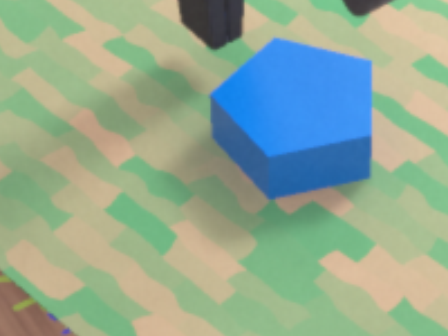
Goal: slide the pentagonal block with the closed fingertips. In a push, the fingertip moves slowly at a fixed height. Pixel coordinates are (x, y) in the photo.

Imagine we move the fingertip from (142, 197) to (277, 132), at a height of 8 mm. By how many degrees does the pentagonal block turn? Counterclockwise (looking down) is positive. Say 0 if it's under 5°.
0
